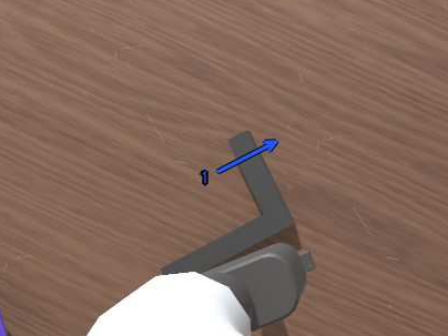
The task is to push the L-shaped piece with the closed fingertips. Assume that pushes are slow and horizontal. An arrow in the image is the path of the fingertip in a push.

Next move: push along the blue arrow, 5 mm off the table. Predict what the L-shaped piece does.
It slides, and turns clockwise by about 30° (seen from above).

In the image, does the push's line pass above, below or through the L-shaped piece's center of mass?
Above it

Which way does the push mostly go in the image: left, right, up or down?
right

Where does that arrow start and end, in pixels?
From [218, 171] to [275, 142]
